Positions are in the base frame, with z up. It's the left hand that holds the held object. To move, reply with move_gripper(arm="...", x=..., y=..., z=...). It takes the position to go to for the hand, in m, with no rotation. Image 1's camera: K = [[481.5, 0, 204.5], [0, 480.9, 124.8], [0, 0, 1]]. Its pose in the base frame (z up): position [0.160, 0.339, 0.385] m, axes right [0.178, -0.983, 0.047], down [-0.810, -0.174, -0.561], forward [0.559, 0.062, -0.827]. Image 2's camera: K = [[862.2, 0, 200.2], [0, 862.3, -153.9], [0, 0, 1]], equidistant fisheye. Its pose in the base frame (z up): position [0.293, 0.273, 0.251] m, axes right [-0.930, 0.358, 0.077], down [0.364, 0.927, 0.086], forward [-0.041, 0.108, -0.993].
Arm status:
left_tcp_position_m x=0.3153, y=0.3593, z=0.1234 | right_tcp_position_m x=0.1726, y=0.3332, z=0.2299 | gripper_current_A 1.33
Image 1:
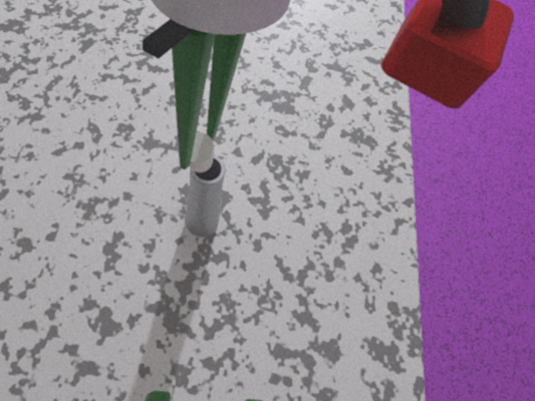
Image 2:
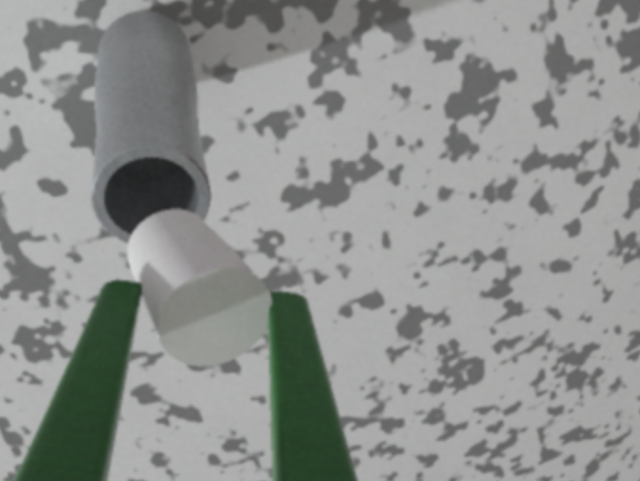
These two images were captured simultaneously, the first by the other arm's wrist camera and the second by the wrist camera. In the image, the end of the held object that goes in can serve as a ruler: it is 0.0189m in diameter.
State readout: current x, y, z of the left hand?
x=0.3153, y=0.3593, z=0.1234
